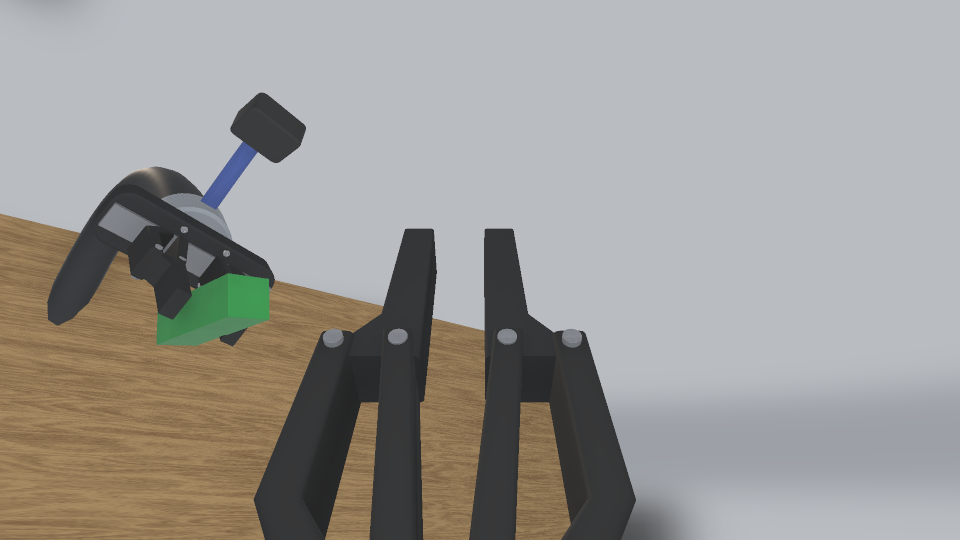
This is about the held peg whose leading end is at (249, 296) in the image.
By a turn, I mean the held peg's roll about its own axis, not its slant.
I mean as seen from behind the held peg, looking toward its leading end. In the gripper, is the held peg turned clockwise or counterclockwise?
Clockwise
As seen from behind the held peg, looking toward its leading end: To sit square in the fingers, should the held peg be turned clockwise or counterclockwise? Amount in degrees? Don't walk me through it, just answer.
Counterclockwise, 22°
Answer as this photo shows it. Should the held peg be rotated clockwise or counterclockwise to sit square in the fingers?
Clockwise
